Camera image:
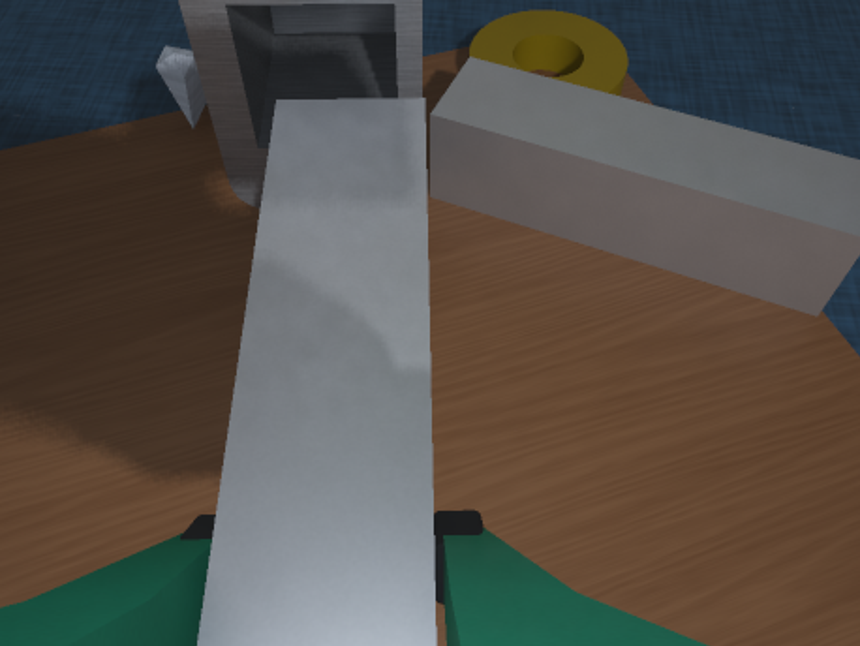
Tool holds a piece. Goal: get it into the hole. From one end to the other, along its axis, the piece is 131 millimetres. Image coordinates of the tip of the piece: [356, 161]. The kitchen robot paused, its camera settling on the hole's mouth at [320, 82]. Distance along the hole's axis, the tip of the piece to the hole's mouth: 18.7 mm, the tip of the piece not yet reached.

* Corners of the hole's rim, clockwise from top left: [225, 4], [394, 3], [399, 147], [257, 148]
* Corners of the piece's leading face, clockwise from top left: [276, 99], [425, 98], [425, 214], [298, 216]
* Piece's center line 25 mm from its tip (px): [352, 237]
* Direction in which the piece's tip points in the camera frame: [-0.01, -0.86, 0.51]
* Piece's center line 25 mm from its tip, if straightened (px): [353, 239]

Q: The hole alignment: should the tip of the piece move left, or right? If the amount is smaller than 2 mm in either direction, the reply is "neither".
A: Left

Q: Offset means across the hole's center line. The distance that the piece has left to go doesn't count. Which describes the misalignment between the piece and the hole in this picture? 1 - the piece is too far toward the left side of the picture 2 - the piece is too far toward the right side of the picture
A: 2

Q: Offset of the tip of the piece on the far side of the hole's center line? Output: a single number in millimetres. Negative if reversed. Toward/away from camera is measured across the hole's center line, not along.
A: 6.2

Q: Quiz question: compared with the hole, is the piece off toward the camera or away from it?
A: Away from it

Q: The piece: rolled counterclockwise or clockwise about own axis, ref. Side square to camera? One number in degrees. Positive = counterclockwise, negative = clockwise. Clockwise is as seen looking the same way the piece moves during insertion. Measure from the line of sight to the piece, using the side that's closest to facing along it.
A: 7.2

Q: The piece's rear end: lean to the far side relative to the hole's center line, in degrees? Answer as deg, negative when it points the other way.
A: -0.9

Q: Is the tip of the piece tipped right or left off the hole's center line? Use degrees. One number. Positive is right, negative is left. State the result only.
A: 0.3
